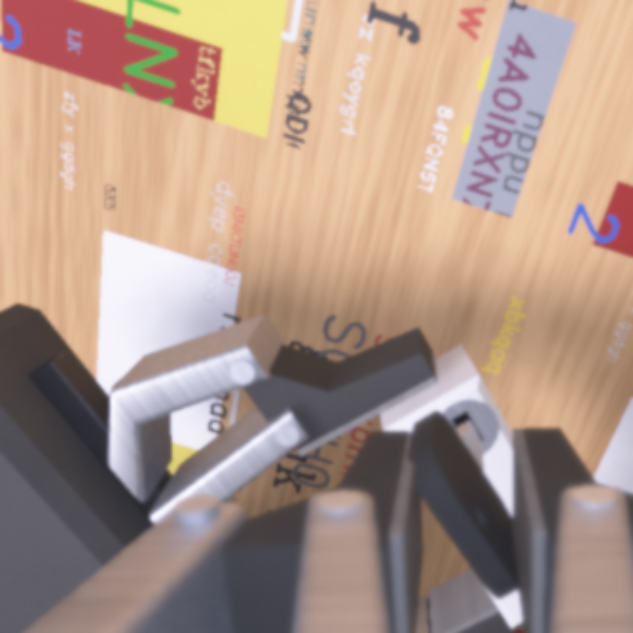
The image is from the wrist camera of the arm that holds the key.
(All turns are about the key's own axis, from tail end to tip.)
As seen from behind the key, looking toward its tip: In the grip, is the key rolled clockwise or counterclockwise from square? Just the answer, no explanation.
counterclockwise

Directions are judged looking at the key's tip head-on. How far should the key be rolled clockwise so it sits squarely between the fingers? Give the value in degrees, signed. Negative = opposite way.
-31

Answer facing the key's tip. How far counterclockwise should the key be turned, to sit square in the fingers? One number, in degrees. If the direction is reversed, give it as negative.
31
